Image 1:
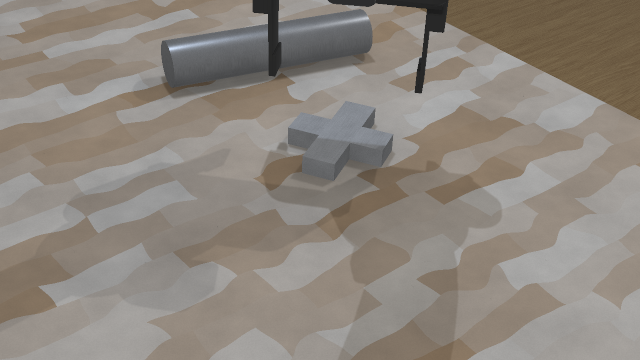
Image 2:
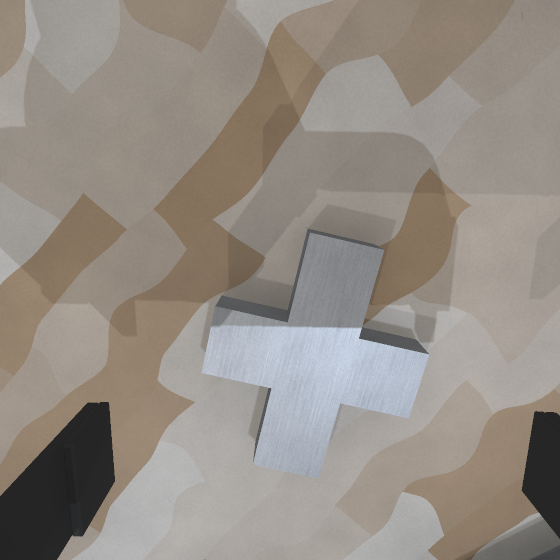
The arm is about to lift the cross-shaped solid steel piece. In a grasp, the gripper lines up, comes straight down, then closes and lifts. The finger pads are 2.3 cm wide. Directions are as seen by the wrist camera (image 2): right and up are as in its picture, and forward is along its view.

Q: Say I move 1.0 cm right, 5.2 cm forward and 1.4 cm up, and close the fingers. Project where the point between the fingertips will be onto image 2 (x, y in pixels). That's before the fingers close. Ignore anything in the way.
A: [331, 354]

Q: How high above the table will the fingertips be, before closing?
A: 0.8 cm

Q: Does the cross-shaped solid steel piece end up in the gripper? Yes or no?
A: Yes
